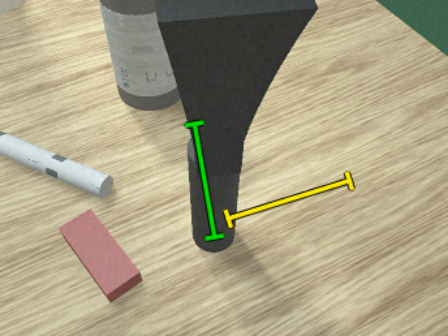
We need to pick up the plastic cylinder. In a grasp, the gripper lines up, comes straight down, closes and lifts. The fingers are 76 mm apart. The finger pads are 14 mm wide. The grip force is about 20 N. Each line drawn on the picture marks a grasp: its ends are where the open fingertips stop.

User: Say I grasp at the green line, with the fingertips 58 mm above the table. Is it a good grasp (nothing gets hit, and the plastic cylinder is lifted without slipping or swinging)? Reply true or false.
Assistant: true
